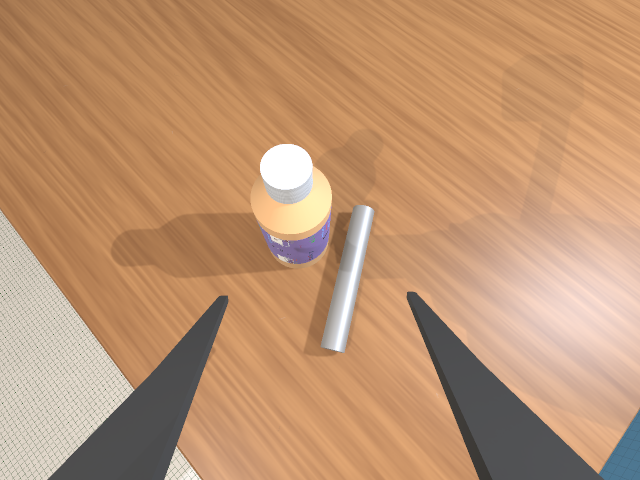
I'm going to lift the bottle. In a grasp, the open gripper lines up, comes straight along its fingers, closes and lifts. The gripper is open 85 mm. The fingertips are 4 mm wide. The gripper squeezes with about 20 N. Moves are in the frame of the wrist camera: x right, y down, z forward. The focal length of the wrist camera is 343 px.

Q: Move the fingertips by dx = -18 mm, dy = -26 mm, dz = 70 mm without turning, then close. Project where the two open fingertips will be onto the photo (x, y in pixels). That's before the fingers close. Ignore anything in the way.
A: (229, 242) and (354, 240)

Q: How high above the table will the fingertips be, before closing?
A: 57 mm

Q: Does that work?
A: No.
